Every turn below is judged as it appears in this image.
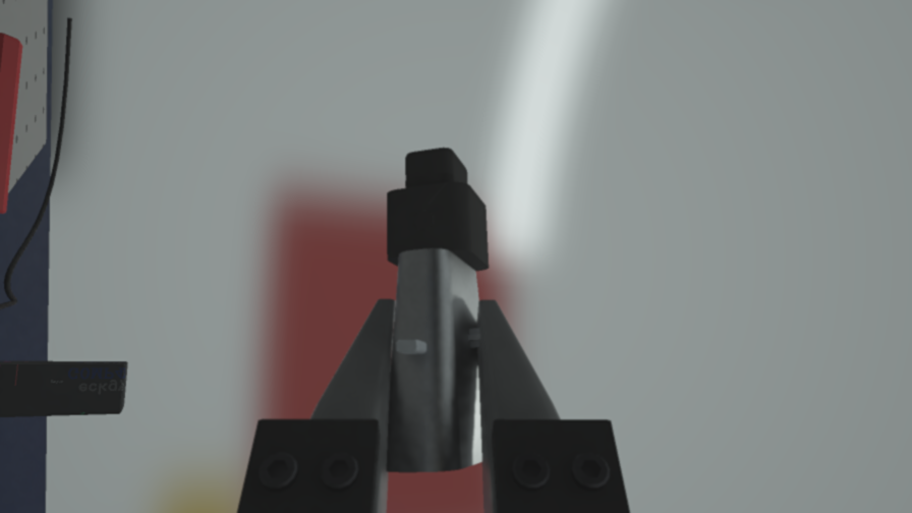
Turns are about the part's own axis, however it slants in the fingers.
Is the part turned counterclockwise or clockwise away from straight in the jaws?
counterclockwise
